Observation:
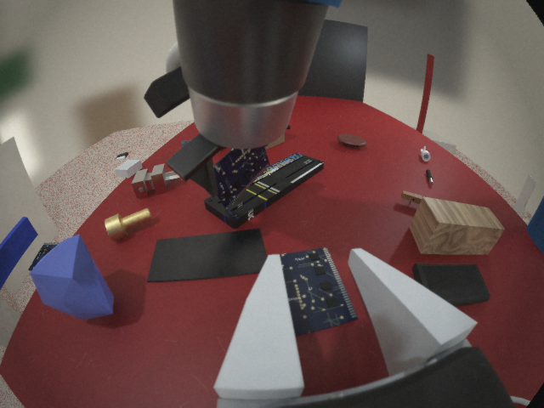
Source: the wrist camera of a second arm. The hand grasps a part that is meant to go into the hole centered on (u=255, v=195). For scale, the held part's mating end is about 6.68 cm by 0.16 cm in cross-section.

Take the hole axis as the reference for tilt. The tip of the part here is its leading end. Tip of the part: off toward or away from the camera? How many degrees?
Away, 14°
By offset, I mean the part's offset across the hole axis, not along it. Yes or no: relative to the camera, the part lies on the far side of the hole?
No
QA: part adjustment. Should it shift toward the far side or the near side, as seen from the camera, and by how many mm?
Far side, 3.3 mm
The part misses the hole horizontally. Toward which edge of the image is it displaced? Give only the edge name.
left
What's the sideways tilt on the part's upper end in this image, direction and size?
Left, 14°
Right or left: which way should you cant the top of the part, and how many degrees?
Right, 14 degrees
